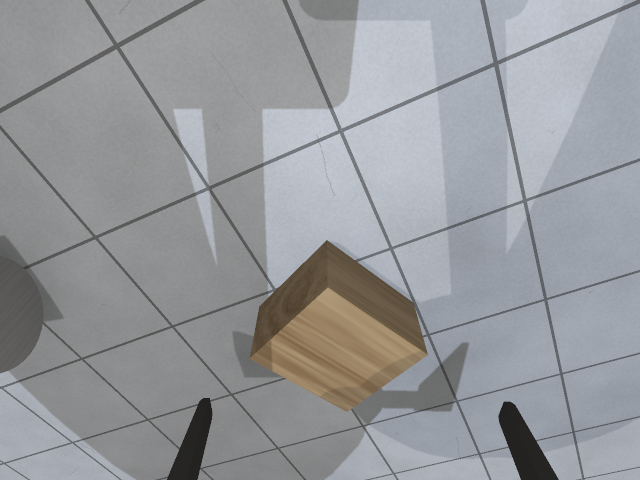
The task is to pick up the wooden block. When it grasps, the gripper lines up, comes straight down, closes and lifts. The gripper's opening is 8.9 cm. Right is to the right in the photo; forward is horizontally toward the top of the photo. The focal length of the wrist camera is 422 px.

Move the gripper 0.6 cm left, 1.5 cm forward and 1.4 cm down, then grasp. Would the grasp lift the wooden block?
Yes.
